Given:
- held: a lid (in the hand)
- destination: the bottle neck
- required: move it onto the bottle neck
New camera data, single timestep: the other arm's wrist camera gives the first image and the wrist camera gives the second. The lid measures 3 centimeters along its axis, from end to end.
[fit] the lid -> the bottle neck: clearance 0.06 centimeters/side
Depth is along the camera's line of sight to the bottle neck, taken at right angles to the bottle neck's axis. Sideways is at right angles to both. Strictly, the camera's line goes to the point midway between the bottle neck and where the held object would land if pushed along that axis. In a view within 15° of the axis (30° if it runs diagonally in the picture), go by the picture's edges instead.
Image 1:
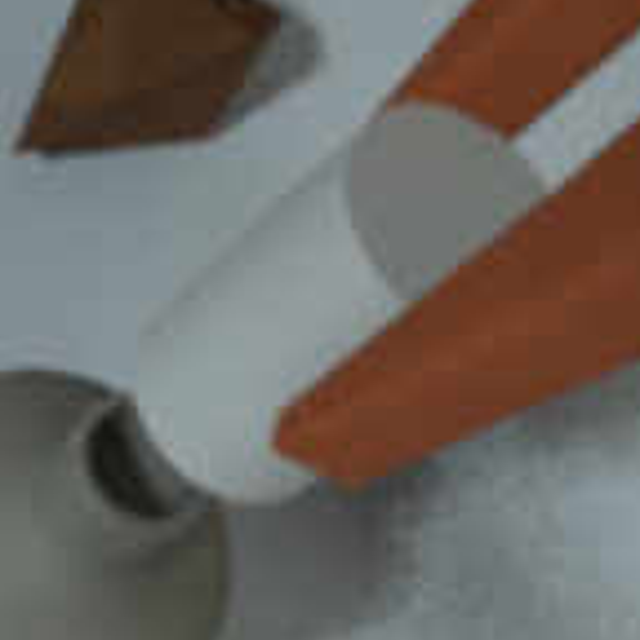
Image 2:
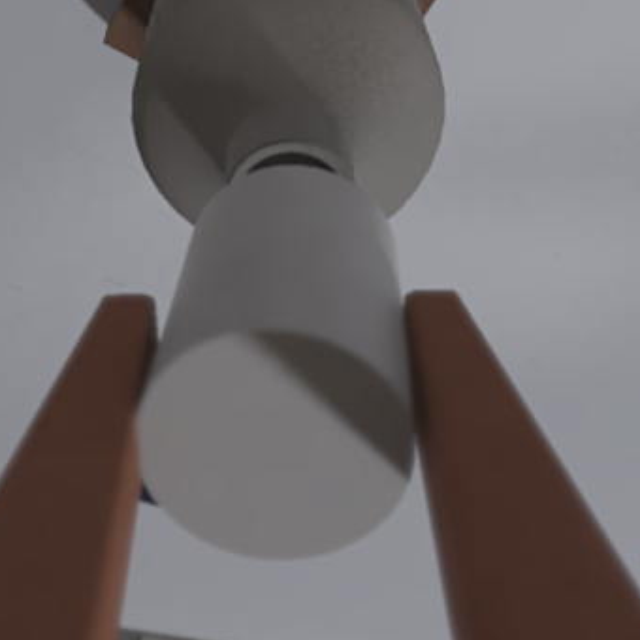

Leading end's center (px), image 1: (230, 399)
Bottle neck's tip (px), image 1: (145, 460)
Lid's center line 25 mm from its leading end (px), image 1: (418, 251)
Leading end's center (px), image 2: (292, 262)
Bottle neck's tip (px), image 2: (290, 201)
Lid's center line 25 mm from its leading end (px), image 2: (277, 414)
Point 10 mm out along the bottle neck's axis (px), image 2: (292, 250)
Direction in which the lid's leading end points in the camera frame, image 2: [0.08, -0.47, 0.88]
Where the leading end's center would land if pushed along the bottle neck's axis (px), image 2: (290, 191)
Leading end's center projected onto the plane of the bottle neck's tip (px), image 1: (157, 464)

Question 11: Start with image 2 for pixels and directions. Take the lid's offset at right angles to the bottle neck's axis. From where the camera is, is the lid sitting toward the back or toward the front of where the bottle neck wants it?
front

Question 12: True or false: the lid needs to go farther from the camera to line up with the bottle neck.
True

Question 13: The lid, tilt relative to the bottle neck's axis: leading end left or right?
Right

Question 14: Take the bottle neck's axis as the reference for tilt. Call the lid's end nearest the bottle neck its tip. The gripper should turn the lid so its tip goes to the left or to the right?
So the tip goes to the left.

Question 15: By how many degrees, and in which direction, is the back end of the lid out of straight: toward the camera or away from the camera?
5°, toward the camera

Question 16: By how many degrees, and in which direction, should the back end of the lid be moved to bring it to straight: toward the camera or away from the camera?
5°, away from the camera

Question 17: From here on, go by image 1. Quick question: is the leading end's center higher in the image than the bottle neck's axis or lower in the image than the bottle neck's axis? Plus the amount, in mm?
Lower, 1.0 mm

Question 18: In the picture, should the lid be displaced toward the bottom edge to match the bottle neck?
No
